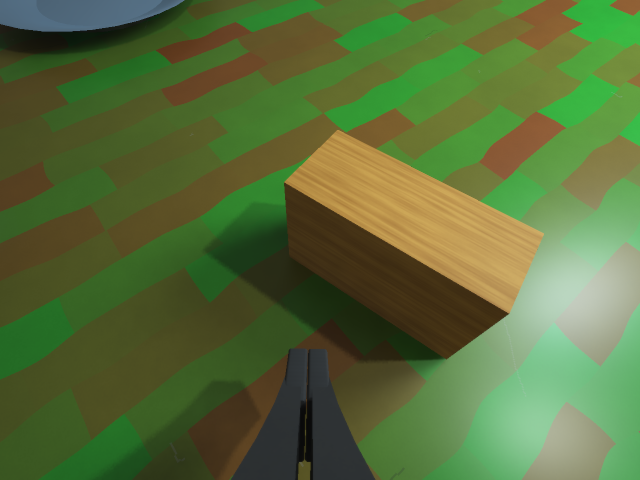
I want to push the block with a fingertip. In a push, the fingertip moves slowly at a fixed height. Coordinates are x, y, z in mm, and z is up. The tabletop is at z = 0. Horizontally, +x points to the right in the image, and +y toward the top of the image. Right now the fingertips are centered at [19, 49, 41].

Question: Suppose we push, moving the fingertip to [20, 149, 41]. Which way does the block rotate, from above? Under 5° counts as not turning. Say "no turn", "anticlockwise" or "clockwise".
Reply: clockwise

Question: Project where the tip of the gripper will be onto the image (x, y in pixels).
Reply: [313, 164]

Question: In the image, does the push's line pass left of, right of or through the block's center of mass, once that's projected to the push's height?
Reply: Left of it

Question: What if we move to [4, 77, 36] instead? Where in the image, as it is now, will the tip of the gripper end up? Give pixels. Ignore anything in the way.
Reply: [271, 302]

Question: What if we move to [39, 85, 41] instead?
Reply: [358, 280]

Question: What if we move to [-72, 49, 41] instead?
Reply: [39, 372]

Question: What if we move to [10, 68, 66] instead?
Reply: [280, 296]
